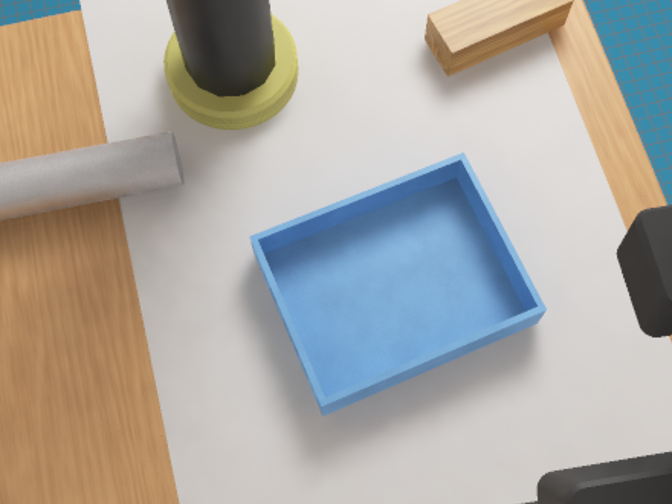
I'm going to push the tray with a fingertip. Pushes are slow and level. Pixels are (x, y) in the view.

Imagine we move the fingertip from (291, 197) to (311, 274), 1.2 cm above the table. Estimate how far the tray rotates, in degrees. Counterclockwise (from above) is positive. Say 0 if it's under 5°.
22

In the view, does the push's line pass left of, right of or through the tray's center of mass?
Left of it
